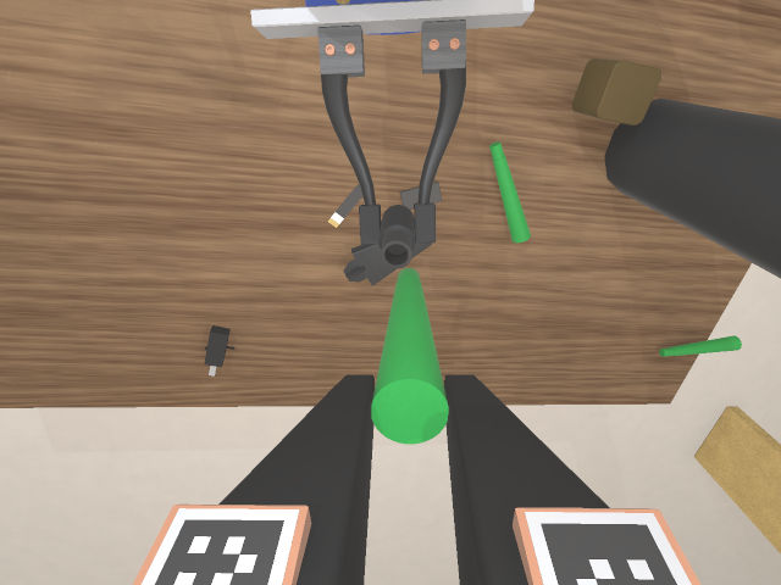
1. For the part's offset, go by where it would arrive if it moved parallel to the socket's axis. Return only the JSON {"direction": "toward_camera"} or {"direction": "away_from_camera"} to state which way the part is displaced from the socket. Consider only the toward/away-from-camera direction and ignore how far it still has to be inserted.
{"direction": "away_from_camera"}
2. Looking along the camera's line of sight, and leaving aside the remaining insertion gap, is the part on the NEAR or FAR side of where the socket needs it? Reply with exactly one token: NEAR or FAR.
FAR
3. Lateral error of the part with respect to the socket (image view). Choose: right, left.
Right
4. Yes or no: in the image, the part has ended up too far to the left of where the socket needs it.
No
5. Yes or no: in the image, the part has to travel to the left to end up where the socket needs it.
Yes
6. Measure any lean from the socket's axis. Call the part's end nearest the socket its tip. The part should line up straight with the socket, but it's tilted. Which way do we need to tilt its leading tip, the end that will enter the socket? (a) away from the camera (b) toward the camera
b
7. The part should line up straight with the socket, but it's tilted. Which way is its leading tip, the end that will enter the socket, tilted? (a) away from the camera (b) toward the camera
a
